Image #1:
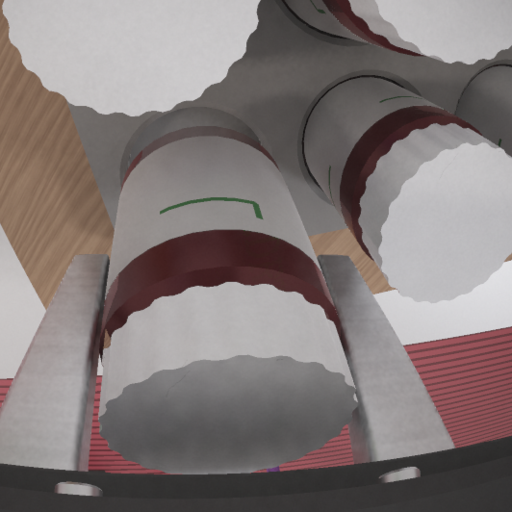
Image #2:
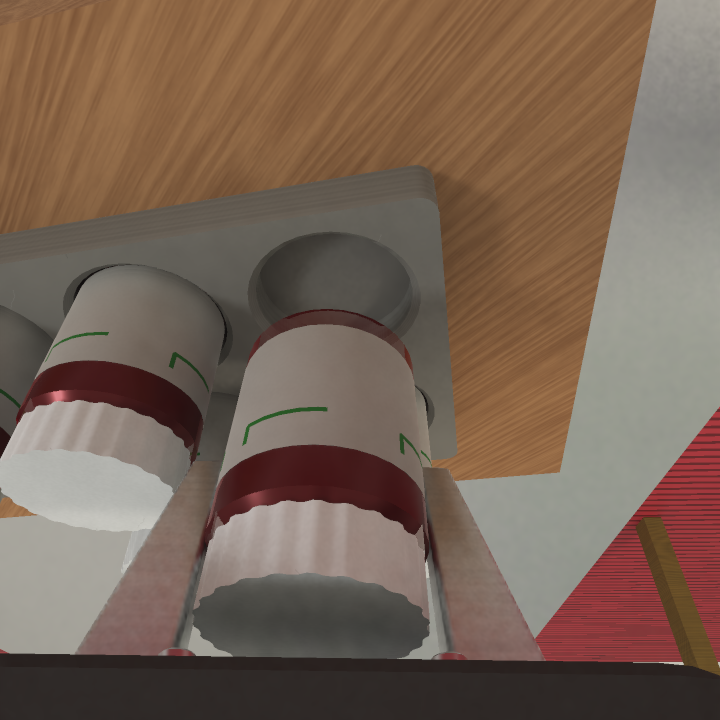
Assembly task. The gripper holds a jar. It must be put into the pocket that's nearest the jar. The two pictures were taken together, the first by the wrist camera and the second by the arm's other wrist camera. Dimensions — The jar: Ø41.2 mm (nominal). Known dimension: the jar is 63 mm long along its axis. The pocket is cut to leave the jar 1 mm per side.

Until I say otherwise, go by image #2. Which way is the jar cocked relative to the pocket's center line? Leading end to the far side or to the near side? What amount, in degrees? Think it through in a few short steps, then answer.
If it were straight, the jar would be seen about 50° from end-on
It's seen about 43° from end-on
Its tail end leans 50 - 43 = 7° to the near side, so its leading end points to the far side
Final answer: Far side, 7°
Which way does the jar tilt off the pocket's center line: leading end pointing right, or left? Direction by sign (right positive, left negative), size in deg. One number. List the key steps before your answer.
Leading end at [330, 369]
50 mm back along its center line: [317, 554]
If it were straight, that would be at [322, 569]
The difference has a component of 5.4 px left
At about 5.32 px/mm, that's 5.4 / 5.32 = 1.0 mm
Its tail end leans asin(1.0 / 50) = 1° that way, so its leading end points right
Final answer: +1
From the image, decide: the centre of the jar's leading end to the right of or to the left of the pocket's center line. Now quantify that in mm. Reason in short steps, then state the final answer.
Leading end at [330, 369], pocket at [334, 303]
Gap along the axis ≈ 20.9 mm
Pushed straight in, it lands at [333, 312]
Its miss has a component of 0.4 px left
Scale that way ≈ 3.62 px/mm
Offset = 0.4 / 3.62 = 0.1 mm
Final answer: Left, 0.1 mm
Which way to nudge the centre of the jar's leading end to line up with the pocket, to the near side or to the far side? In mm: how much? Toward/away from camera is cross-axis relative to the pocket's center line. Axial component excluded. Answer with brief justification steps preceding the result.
Image #2: leading end at [330, 369], pocket at [334, 303]
Image #1: leading end at [202, 197], pocket at [198, 177]
Let g be the gap along the axis, d the offset away from image #2's camera, and s the offset to the right in image #2
s ≈ -0.1 mm
In image #2 it looks 16.8 mm out along the axis: 0.68 g + 0.73 d = 16.8
In image #1 it looks 5.1 mm out along the axis: 0.39 g - 0.91 d - 0.11 s = 5.1
Solving: g = 21.0 mm, d = 3.4 mm
Final answer: Near side, 3.4 mm
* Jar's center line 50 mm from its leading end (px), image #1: [222, 360]
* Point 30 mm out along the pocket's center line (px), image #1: [203, 226]
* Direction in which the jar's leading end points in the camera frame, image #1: [-0.03, -0.68, 0.73]
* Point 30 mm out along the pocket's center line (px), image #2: [330, 390]
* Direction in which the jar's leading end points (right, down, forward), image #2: [0.02, -0.67, 0.75]
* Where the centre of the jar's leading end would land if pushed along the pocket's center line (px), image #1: [198, 167]
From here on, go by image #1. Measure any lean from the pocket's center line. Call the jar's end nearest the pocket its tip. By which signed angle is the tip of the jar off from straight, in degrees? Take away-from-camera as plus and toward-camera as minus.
-7°
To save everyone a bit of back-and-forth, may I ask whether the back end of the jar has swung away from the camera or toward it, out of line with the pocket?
Away
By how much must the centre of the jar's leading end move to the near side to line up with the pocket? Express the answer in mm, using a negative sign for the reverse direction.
-3.4
